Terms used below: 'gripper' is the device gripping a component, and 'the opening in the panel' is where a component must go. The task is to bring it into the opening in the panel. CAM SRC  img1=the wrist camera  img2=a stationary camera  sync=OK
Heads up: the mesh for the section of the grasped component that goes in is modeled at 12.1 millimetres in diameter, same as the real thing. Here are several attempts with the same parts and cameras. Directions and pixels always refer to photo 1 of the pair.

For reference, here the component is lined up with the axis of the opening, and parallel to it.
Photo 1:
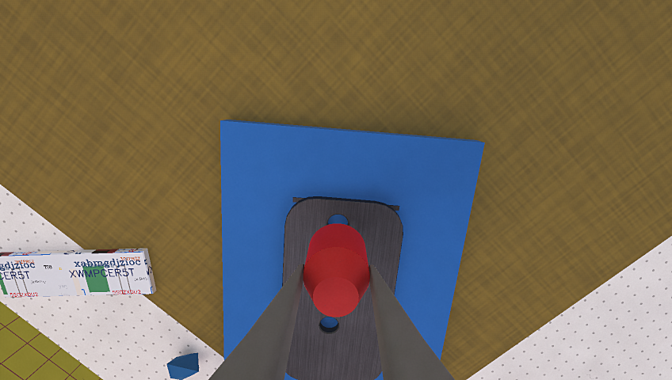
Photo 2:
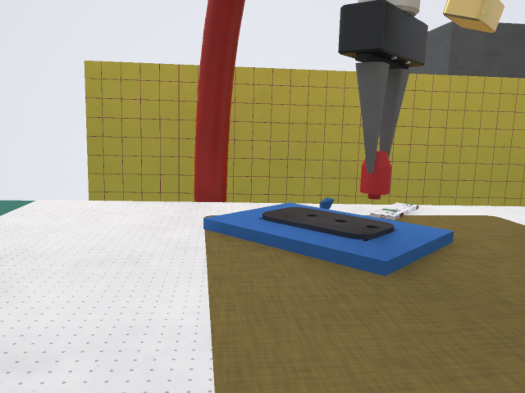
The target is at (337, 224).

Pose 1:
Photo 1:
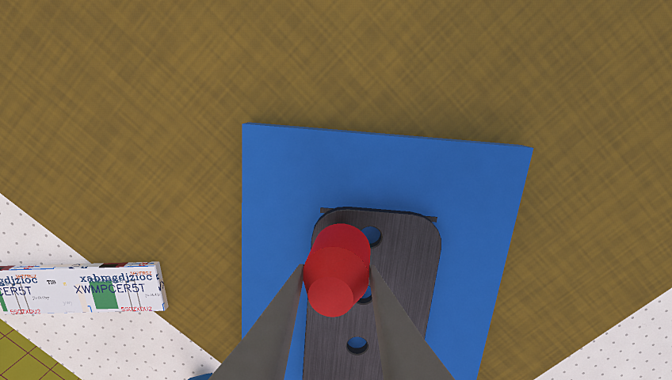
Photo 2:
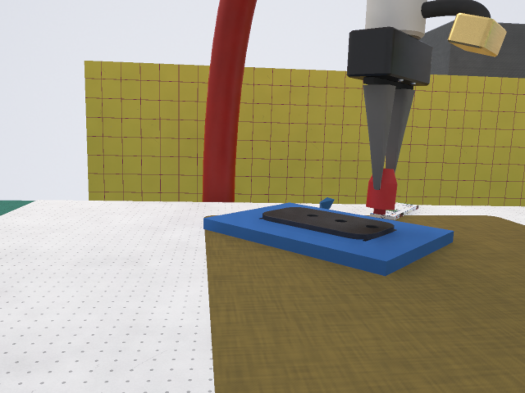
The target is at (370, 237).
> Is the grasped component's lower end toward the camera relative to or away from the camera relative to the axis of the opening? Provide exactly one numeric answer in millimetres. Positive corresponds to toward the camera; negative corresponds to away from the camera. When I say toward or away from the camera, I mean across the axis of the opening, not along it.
2.3
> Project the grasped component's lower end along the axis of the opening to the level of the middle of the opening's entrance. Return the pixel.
(343, 236)

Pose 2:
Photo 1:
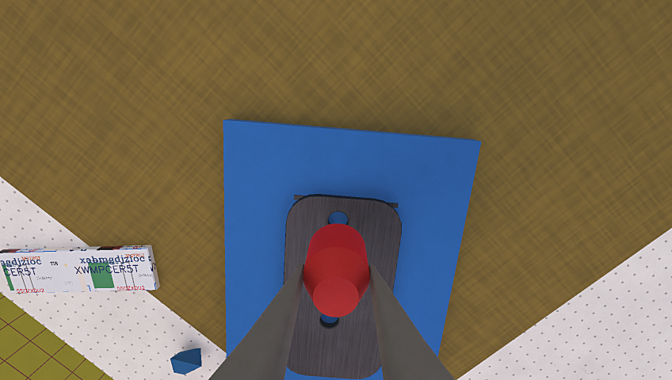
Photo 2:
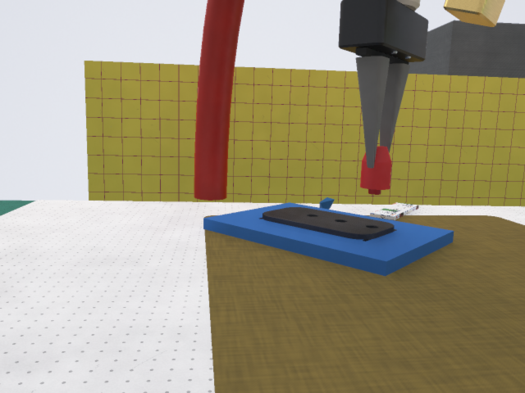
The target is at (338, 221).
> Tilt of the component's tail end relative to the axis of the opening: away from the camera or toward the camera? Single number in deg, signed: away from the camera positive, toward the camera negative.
0
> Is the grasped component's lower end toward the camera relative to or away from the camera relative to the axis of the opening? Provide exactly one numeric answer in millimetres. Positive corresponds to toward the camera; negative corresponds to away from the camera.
-0.1
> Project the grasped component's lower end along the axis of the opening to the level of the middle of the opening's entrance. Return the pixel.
(338, 221)

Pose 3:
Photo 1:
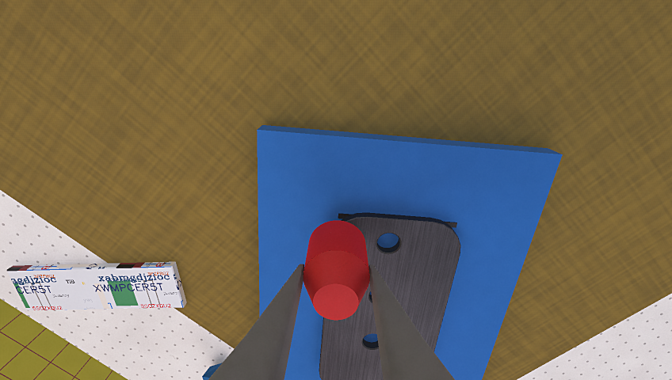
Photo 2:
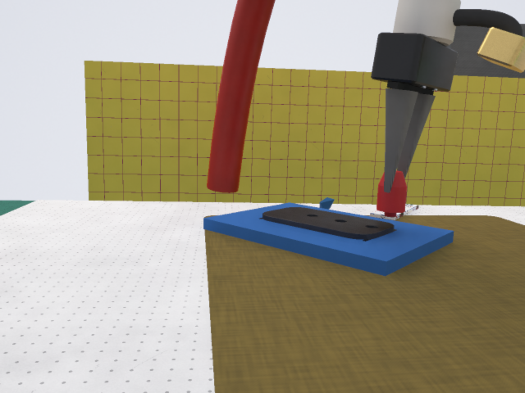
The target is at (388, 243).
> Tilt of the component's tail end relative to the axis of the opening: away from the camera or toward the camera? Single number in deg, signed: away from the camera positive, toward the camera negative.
0
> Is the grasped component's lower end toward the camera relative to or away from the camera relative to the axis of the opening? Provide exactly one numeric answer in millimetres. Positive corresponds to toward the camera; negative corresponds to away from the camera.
10.5
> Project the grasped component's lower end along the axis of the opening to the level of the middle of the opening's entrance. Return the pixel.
(337, 231)

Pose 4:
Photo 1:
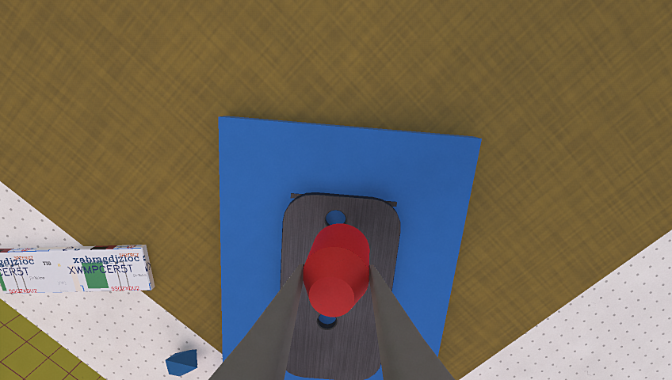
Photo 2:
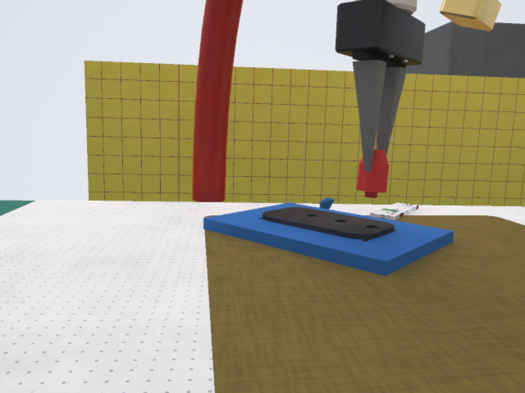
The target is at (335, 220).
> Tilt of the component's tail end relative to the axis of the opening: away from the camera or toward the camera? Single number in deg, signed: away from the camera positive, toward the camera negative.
0
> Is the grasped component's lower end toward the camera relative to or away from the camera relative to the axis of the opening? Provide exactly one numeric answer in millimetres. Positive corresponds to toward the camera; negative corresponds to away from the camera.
-2.0
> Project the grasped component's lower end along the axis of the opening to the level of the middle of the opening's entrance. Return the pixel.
(341, 223)
